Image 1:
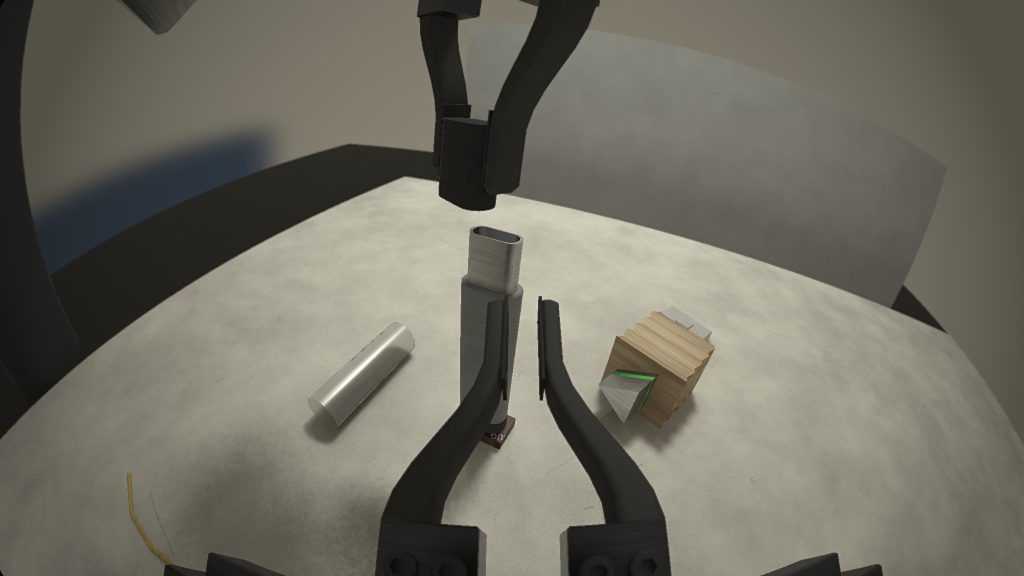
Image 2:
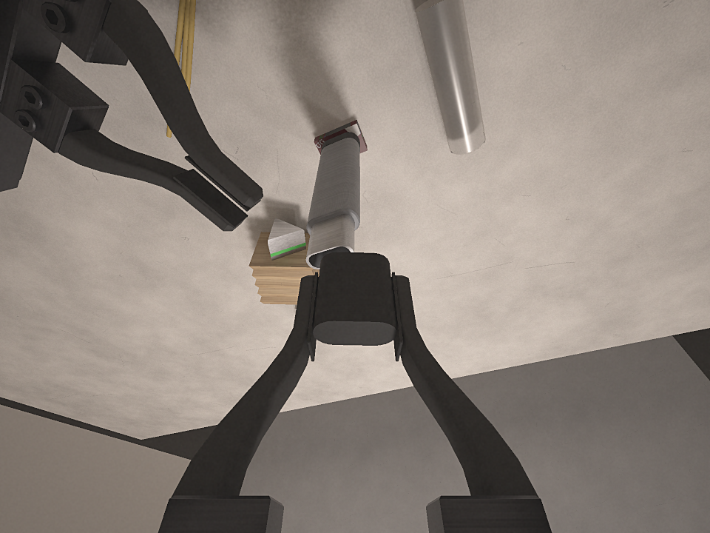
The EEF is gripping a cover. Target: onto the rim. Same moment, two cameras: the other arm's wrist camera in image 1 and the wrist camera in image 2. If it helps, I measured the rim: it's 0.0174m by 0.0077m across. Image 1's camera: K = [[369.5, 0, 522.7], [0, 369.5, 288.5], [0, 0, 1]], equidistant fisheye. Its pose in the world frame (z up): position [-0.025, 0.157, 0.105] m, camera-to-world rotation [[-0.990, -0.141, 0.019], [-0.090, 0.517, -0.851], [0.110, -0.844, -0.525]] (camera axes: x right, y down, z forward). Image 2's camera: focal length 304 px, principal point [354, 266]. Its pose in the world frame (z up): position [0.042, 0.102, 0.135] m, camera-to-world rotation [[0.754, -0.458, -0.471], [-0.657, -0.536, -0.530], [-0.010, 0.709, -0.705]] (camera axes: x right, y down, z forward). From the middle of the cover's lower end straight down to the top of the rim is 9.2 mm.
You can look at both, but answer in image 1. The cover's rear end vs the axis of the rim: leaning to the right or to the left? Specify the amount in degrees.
1° right
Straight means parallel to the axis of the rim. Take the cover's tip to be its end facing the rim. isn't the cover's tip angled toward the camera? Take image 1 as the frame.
yes
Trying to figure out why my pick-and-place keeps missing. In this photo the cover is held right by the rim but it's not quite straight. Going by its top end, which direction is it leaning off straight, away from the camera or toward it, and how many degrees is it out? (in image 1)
Away from the camera, 2°
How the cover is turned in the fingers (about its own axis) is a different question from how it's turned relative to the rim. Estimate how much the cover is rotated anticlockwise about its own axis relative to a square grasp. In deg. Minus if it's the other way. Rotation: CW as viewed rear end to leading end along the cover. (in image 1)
-2
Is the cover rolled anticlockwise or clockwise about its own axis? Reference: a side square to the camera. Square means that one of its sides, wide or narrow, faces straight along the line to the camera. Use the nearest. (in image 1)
Anticlockwise
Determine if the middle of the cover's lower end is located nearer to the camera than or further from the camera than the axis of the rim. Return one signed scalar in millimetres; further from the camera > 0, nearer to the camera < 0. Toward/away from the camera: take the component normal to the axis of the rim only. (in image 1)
3.2
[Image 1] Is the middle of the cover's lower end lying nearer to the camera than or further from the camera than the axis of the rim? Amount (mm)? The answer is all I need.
3.2 mm further
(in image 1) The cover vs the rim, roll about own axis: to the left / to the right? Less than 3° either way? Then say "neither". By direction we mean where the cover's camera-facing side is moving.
Left
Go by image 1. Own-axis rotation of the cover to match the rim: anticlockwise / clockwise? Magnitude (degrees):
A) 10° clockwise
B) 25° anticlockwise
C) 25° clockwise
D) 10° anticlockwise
B
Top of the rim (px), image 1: [496, 234]
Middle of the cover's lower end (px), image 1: [465, 200]
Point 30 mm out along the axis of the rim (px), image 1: [505, 136]
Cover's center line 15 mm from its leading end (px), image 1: [469, 151]
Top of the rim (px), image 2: [329, 257]
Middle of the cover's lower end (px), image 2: [355, 265]
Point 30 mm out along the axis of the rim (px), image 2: [322, 333]
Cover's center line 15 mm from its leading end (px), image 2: [355, 305]
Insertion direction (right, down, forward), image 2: [0.01, -0.71, 0.70]
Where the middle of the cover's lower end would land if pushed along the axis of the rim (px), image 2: [355, 245]
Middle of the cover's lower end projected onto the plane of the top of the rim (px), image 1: [464, 228]
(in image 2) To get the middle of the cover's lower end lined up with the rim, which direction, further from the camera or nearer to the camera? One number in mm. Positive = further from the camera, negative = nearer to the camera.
6.2
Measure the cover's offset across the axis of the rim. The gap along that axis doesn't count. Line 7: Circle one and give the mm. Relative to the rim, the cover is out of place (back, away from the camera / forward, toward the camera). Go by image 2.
Forward, toward the camera, 6.2 mm
